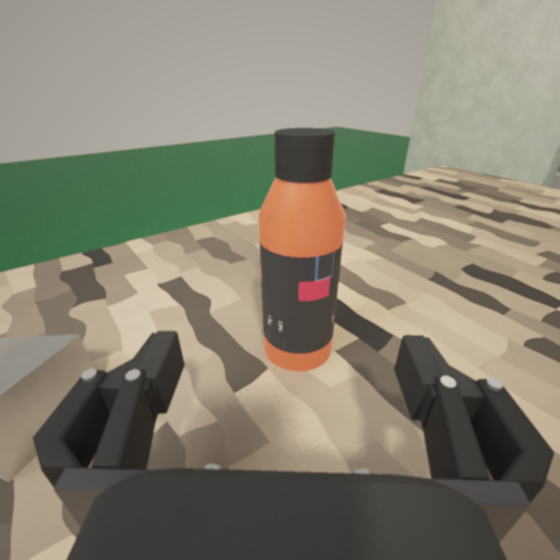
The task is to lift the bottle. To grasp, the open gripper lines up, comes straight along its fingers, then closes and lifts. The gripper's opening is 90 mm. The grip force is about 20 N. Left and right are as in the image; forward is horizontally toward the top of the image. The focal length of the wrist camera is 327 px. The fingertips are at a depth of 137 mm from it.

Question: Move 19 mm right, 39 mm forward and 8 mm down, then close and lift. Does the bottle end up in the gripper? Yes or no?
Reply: No
